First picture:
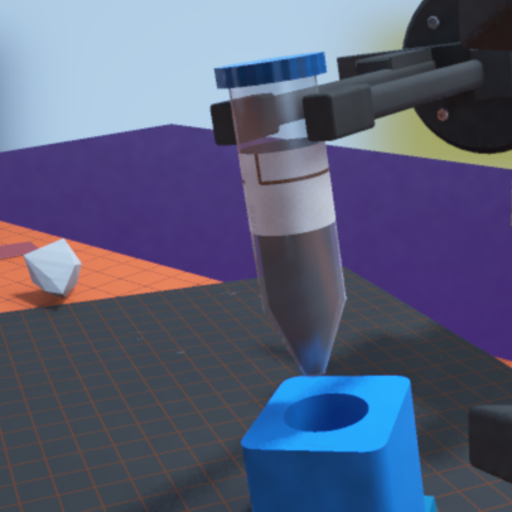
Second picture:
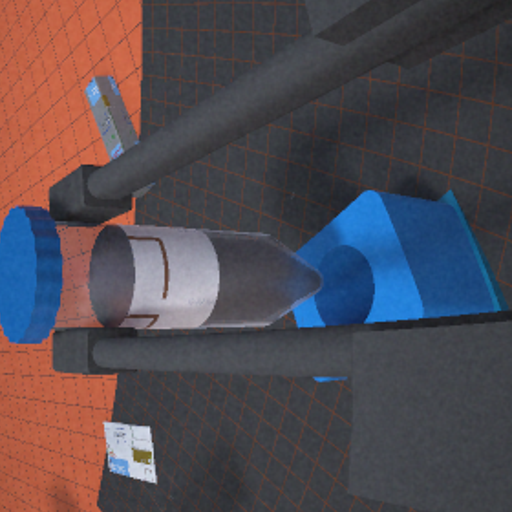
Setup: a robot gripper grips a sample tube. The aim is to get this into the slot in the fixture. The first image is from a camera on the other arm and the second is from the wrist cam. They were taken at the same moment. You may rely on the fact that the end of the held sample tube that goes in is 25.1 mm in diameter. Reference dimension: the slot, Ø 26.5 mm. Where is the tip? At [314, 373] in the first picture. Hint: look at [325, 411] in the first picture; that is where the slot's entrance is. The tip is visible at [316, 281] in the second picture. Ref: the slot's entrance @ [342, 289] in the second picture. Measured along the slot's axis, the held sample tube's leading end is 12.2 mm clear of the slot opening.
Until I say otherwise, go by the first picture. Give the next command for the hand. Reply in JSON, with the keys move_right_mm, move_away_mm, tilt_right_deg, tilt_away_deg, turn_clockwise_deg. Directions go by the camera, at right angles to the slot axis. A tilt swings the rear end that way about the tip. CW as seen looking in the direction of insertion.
{"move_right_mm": 1.7, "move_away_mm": -1.5, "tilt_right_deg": 0, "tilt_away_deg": 0, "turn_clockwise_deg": 0}
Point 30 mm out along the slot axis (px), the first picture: [312, 318]
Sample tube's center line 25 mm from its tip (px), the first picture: [303, 295]
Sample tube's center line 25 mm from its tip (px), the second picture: [254, 279]
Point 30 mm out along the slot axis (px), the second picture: [273, 288]
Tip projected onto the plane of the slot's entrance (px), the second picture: [342, 281]
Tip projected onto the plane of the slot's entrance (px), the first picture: [319, 410]
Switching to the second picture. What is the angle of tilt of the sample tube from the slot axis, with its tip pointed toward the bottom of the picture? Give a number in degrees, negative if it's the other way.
0
